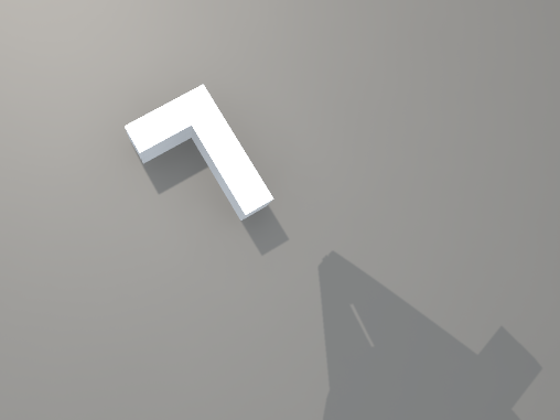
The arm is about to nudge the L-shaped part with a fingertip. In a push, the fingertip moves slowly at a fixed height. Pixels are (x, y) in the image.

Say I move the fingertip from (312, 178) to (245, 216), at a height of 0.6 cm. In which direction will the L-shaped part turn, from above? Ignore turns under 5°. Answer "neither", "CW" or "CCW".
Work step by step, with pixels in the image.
In the image, it goes mostly left.
The center of mass is at (203, 146).
The push's line passes below the center of mass.
Pushing left, below the center of mass, turns it clockwise.
Answer: CW
